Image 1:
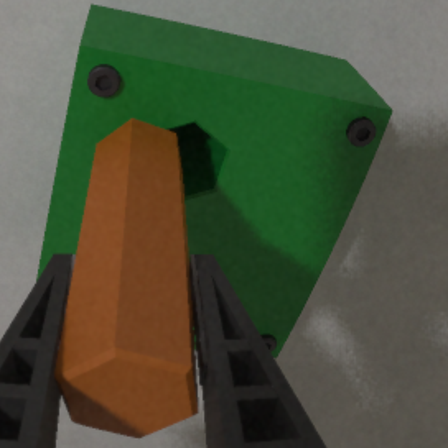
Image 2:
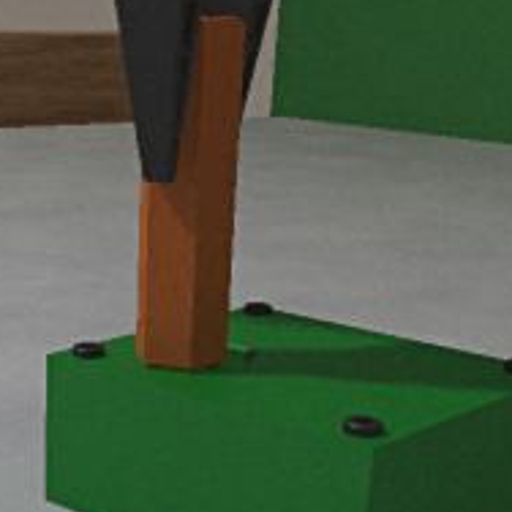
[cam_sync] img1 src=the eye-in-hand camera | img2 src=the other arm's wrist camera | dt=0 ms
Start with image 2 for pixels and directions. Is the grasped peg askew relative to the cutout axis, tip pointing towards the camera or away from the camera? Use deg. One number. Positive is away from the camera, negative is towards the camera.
1
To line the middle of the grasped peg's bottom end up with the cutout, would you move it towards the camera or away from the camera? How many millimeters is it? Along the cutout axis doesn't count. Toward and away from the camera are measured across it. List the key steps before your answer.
Image 2: tip at [180, 359], cutout at [210, 353]
Image 1: tip at [140, 157], cutout at [182, 164]
Let g be the gap along the axis, d the offset away from image 2's camera, and s the offset to the right in image 2
s ≈ -5.4 mm
In image 2 it looks -1.3 mm out along the axis: 0.97 g + 0.26 d = -1.3
In image 1 it looks -7.8 mm across the axis (right is positive): 0.95 d + 0.31 s = -7.8
Solving: g = 0.4 mm, d = -6.4 mm
Answer: away, 6.4 mm
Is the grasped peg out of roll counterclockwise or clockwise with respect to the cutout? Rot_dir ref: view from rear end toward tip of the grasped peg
counterclockwise
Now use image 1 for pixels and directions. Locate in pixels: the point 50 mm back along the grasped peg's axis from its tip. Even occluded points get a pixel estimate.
[130, 356]
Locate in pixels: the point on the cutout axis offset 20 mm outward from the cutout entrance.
[191, 224]
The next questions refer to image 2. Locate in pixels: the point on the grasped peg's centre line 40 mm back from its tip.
[189, 128]
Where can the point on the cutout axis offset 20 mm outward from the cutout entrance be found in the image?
[217, 244]
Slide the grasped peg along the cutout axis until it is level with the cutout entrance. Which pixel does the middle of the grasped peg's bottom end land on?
[180, 361]
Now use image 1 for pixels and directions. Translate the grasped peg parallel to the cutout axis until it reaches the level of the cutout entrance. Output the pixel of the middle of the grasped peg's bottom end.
[140, 156]
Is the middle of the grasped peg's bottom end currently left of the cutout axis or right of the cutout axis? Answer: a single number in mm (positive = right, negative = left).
-8.0
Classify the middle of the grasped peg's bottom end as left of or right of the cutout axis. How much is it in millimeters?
left, 8.0 mm
